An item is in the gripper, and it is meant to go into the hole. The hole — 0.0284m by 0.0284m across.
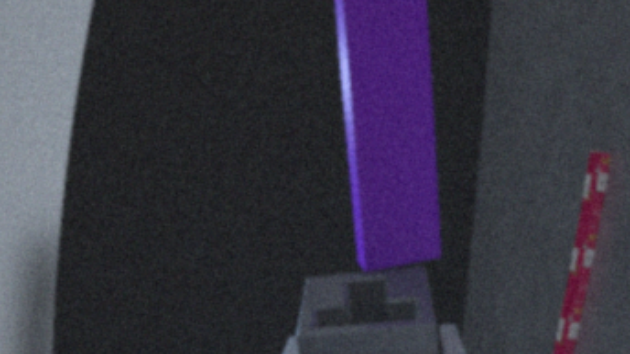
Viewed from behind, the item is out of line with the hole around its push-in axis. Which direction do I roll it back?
Clockwise
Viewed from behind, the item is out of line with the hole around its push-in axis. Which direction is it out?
Counterclockwise
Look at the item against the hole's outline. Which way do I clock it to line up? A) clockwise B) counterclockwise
A
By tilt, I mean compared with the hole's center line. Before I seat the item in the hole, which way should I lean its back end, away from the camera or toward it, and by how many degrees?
Toward the camera, by 2 degrees.
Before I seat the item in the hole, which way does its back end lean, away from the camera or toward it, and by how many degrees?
Away from the camera, by 2 degrees.
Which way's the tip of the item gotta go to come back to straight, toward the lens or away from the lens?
Away
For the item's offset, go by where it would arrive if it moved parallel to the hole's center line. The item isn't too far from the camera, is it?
Yes, it is.
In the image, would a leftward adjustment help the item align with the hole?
Yes
